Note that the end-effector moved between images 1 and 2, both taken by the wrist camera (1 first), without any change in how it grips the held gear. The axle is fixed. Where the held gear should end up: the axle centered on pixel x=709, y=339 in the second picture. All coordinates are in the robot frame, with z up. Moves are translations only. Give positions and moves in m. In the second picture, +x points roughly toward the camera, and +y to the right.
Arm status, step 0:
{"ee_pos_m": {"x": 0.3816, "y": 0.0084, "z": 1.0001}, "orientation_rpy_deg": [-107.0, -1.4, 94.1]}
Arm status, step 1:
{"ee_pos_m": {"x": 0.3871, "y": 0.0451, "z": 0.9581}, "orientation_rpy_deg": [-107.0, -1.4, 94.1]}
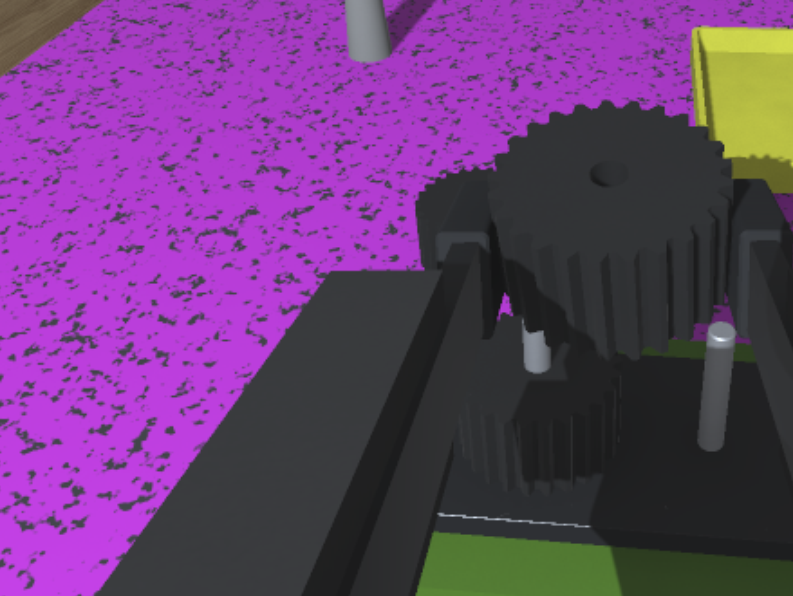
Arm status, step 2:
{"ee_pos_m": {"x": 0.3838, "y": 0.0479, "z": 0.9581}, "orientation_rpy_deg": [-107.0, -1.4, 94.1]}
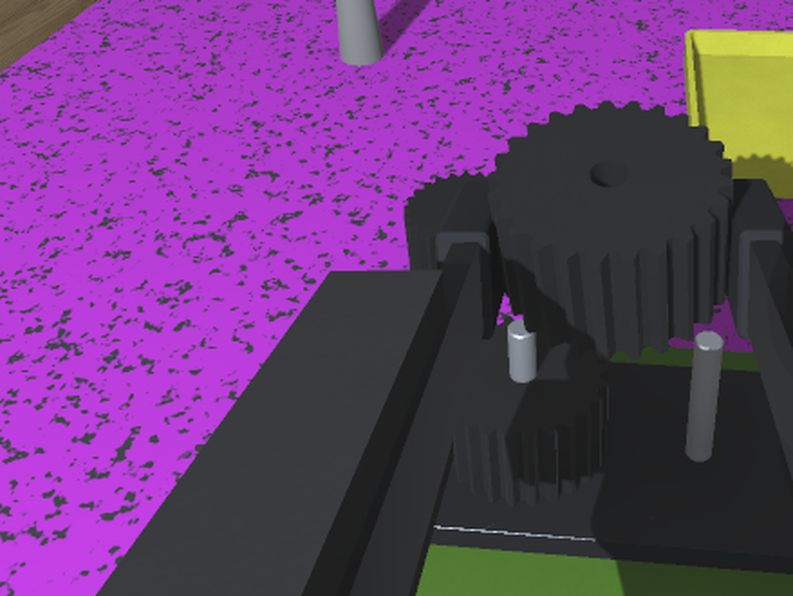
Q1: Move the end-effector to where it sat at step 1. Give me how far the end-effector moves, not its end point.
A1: {"x": 0.0033, "y": -0.0028, "z": 0.0000}
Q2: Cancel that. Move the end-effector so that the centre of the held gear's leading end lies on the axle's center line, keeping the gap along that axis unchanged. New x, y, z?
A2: {"x": 0.3570, "y": 0.0668, "z": 0.9581}
